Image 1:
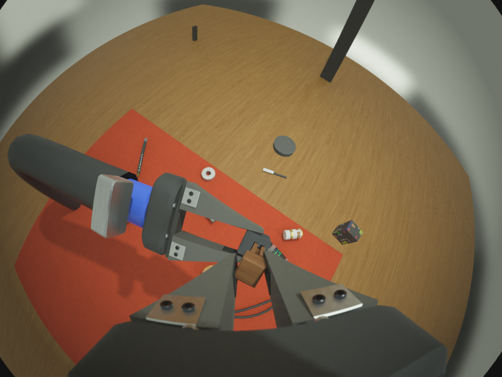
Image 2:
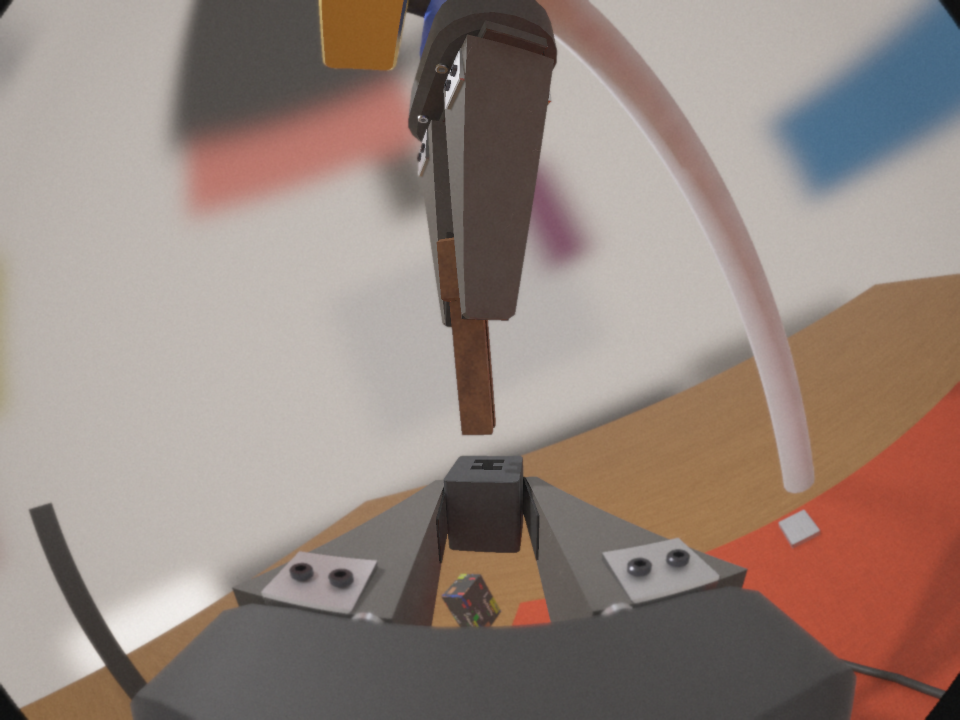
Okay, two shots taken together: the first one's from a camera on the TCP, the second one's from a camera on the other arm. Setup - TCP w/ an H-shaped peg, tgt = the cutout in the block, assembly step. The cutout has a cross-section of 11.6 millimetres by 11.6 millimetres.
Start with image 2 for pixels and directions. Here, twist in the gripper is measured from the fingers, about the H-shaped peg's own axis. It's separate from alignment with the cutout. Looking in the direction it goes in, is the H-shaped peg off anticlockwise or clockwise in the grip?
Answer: clockwise
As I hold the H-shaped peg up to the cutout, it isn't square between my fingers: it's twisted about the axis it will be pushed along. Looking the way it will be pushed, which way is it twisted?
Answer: Clockwise
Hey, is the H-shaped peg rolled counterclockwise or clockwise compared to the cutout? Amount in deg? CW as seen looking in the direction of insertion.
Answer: 1° clockwise
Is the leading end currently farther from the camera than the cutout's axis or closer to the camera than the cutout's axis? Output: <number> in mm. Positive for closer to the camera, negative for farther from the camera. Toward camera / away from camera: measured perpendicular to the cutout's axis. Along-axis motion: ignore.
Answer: 0.2
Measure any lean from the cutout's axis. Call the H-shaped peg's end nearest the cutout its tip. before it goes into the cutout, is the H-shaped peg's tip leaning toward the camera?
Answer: no
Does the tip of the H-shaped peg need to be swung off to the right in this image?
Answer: No.
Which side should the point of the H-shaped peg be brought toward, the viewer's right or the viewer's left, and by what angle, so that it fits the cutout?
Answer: The viewer's left, 2°
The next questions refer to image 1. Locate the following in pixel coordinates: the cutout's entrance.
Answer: (256, 248)
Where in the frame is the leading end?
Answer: (257, 250)
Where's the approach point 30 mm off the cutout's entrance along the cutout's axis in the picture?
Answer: (256, 257)
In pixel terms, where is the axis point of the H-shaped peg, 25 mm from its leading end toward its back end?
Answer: (255, 256)
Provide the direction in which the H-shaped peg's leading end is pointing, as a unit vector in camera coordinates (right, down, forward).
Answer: [0.12, 0.14, 0.98]
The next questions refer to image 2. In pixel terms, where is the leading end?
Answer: (479, 430)
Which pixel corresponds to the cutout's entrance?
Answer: (487, 464)
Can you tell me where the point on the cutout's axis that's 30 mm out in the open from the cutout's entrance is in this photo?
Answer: (484, 385)
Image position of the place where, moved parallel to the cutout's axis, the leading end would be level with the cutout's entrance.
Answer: (481, 464)
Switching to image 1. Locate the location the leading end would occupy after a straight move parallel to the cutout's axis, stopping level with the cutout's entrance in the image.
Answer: (257, 246)
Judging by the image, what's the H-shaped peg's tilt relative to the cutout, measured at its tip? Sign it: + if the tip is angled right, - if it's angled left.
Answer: 4°
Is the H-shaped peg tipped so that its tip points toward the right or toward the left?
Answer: Its tip points toward the right.
